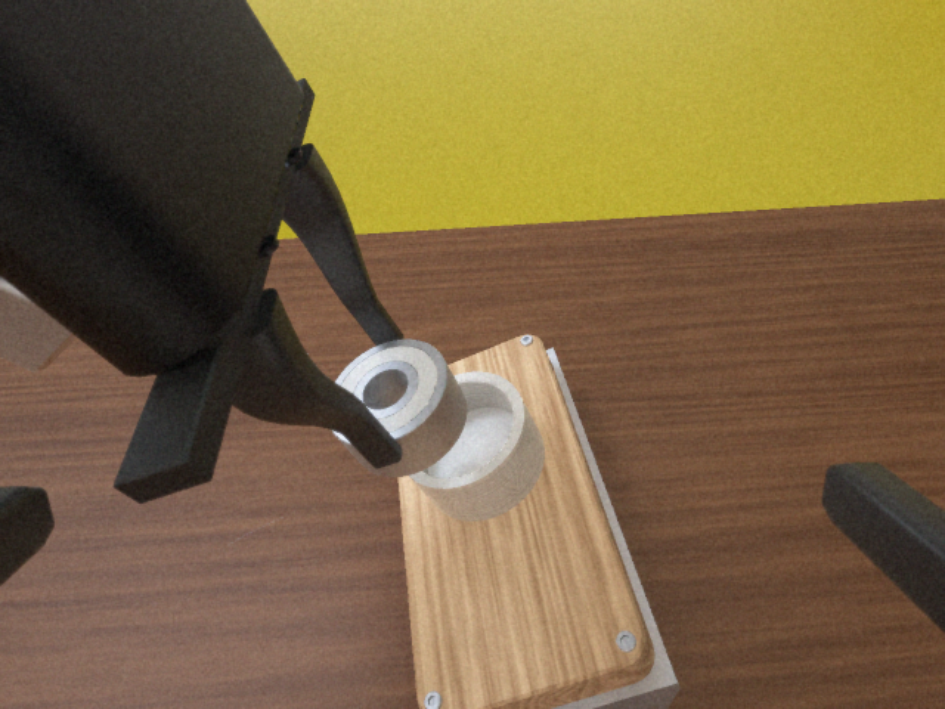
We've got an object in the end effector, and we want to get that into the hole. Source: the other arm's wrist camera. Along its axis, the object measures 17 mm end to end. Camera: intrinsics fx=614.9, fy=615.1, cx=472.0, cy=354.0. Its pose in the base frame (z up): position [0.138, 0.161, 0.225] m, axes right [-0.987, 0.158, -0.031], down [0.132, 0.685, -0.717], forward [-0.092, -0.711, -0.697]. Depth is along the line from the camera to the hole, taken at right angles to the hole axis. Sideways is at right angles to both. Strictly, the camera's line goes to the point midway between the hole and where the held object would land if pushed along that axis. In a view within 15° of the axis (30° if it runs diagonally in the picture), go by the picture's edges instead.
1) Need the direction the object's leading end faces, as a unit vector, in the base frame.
[-0.30, -0.02, -0.95]
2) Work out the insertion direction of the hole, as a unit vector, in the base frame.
[-0.34, 0.00, -0.94]
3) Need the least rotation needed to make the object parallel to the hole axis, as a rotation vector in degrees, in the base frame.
[1, 2, 0]
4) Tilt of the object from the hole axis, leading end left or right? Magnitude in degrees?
Left, 2°
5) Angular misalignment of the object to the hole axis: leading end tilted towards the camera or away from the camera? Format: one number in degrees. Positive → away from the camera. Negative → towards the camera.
2
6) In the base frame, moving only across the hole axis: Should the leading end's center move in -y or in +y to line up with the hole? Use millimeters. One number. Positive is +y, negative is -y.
-9.1
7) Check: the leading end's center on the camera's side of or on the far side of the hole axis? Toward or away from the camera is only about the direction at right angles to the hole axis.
Camera's side
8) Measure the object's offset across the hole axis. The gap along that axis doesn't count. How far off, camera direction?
5.3 mm too close to the camera.
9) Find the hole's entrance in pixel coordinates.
(458, 426)
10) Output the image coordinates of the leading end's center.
(409, 422)
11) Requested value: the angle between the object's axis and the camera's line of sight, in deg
43°
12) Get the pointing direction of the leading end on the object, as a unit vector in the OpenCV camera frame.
[0.33, 0.63, 0.71]
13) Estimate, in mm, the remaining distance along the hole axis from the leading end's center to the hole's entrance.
20.6 mm
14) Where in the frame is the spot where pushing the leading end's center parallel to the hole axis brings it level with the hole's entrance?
(437, 457)
